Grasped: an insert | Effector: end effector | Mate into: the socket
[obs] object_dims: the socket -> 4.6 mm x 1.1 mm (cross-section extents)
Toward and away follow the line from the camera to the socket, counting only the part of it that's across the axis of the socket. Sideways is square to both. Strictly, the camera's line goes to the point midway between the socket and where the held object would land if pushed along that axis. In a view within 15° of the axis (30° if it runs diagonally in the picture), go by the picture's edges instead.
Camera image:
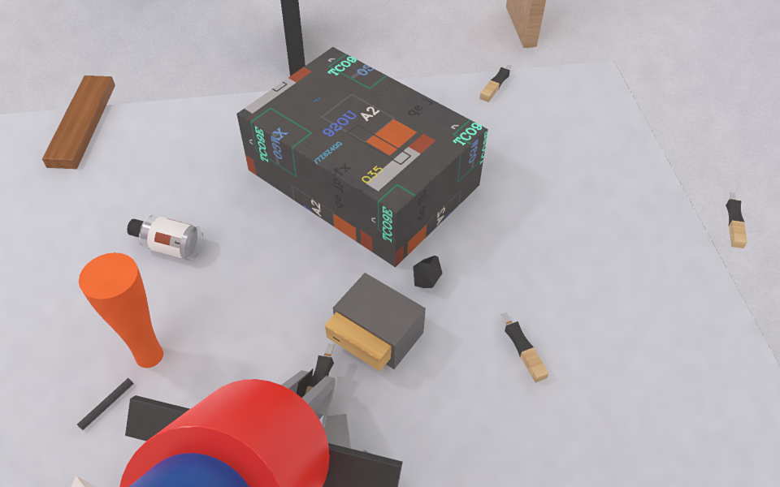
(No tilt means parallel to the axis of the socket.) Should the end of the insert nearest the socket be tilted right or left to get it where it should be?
right
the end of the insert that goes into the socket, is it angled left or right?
left
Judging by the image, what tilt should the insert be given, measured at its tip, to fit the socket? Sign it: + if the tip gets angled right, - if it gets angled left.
20°
